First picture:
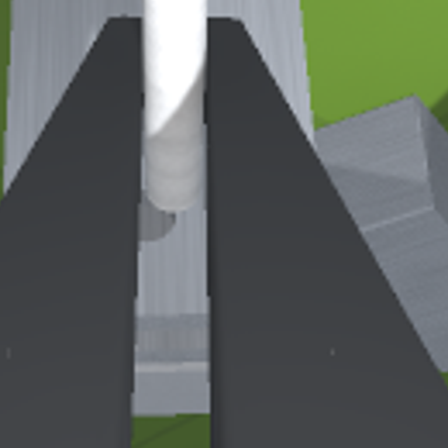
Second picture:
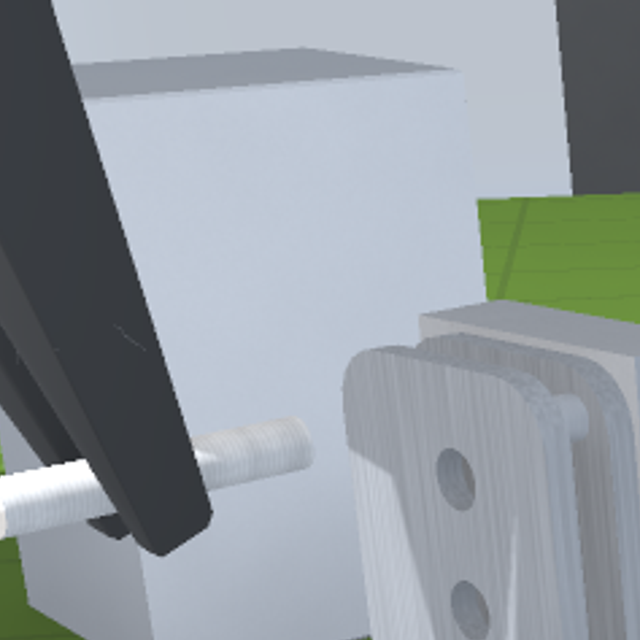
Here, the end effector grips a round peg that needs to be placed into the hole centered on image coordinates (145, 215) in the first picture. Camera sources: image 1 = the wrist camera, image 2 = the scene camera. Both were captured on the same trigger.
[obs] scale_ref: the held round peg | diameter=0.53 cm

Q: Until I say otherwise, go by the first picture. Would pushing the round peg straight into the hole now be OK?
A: Not yet. Move the round peg 2.9 mm left and 6.6 mm away from the camera. Then push it straight in.
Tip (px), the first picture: (173, 188)
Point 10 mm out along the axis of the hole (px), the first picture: (144, 164)
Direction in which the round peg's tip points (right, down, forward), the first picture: [-0.04, 0.60, 0.80]
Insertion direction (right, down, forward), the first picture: [-0.04, 0.60, 0.80]
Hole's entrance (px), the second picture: (455, 479)
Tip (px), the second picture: (298, 442)
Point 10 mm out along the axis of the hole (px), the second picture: (373, 500)
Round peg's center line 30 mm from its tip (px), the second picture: (4, 507)
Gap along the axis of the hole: 15.8 mm
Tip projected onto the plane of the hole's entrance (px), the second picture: (432, 412)
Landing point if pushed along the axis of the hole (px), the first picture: (172, 268)
